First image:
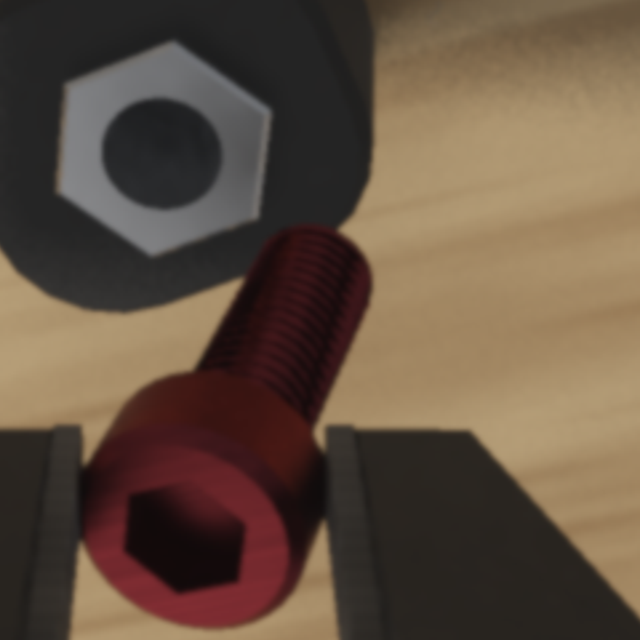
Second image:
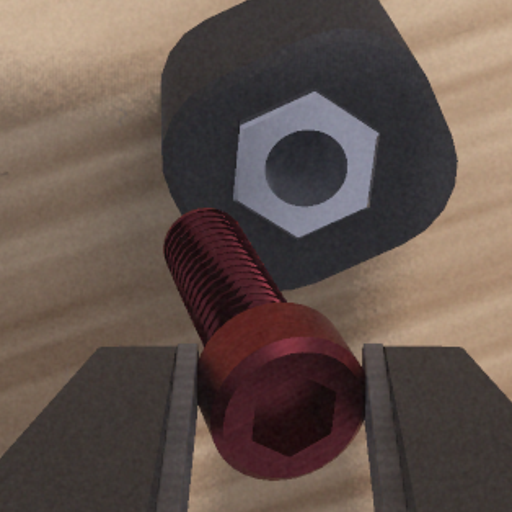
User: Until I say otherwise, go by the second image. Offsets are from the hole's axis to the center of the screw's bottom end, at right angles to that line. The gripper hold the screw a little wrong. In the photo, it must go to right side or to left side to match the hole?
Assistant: Right side
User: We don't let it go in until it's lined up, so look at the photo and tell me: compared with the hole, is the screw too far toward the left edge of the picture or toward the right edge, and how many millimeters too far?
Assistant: Toward the left edge, 12 mm
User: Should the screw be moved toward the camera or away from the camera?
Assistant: away from the camera
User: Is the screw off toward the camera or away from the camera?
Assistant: toward the camera
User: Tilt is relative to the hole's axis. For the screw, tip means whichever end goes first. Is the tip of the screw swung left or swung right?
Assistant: It's swung left.
